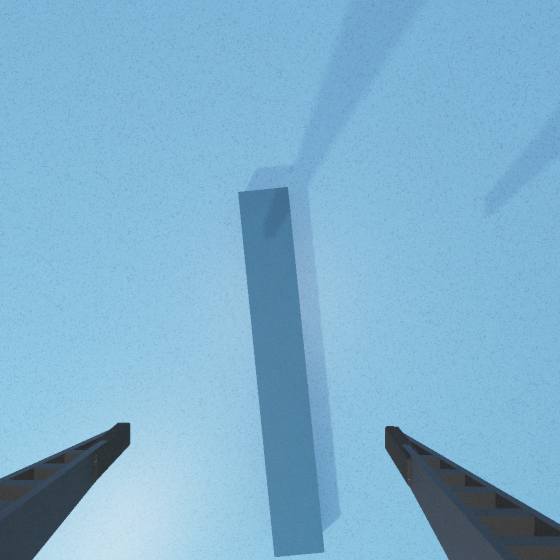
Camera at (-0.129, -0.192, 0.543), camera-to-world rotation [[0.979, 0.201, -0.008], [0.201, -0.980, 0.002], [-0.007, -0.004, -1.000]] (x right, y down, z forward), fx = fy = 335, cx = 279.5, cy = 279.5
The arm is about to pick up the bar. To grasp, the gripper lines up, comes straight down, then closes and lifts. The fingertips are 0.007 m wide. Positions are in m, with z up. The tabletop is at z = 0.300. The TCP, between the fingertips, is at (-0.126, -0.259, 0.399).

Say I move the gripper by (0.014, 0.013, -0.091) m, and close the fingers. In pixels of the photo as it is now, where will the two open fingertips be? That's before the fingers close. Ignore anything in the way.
(212, 360) and (368, 362)

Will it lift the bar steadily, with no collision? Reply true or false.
true
